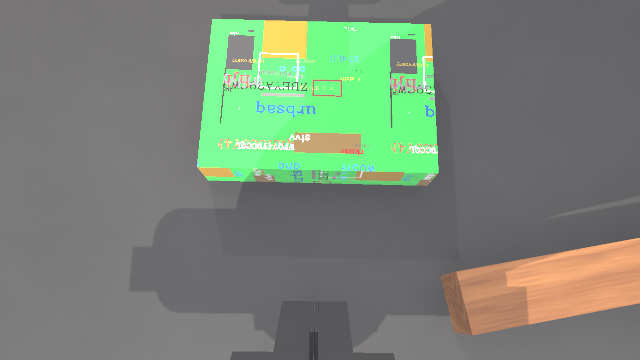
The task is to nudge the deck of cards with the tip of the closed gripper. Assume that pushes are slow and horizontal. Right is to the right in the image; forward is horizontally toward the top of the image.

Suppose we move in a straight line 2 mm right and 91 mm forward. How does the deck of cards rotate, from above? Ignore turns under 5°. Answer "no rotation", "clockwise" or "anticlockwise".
no rotation
